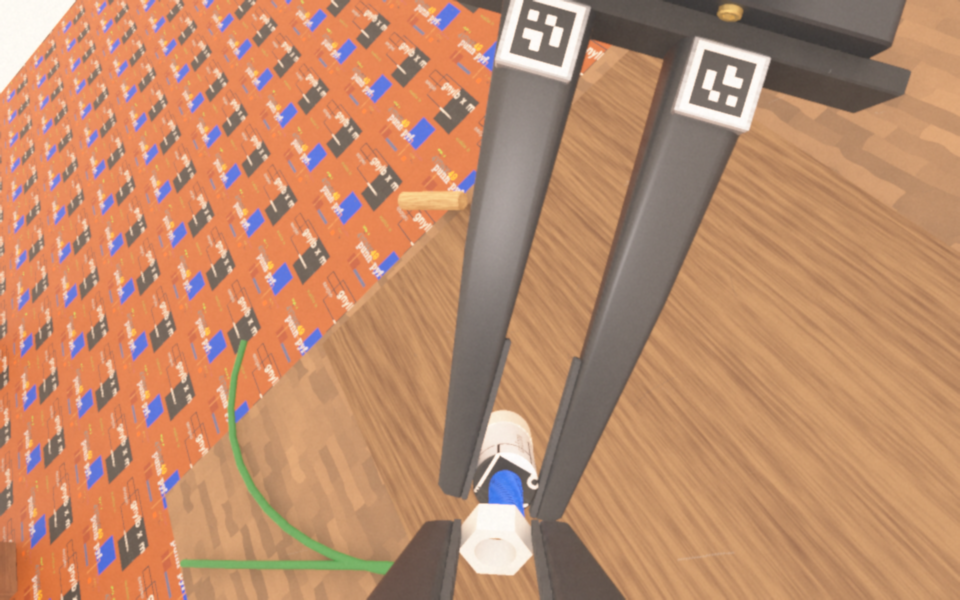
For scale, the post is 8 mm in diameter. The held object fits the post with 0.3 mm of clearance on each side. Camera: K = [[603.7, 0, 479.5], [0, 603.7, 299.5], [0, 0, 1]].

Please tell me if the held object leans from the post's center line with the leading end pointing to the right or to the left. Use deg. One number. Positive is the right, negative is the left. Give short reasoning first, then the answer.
Leading end at (496, 525)
10 mm back along its center line: (494, 566)
If it were straight, that would be at (497, 550)
The difference has a component of 3.0 px to the left
At about 5.13 px/mm, that's 3.0 / 5.13 = 0.6 mm
Its back end leans asin(0.6 / 10) = 3° that way, so its leading end points to the right
Answer: 3
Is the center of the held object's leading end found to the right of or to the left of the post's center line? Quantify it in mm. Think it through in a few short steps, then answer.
Leading end at (496, 525), post at (506, 520)
Gap along the axis ≈ 2.5 mm
Pushed straight on, it lands at (496, 519)
Its miss has a component of 9.7 px to the left
Scale that way ≈ 4.66 px/mm
Offset = 9.7 / 4.66 = 2.1 mm
Answer: Left, 2.1 mm
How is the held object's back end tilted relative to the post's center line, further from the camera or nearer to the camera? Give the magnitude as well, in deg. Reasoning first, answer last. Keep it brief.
Leading end at (496, 525)
10 mm back along its center line: (494, 566)
If it were straight, that would be at (497, 550)
The difference has a component of 17.4 px further from the camera
At about 4.84 px/mm, that's 17.4 / 4.84 = 3.6 mm
Its back end leans asin(3.6 / 10) = 21° that way, so its leading end points nearer to the camera
Answer: Further, 21°
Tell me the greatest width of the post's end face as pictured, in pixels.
36 px
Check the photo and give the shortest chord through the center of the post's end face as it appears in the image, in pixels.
34 px
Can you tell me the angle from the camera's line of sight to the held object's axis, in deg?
48°
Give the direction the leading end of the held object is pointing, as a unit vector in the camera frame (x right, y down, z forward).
[0.07, -0.47, 0.88]
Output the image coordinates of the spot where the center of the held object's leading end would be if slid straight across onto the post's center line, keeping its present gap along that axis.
(506, 525)
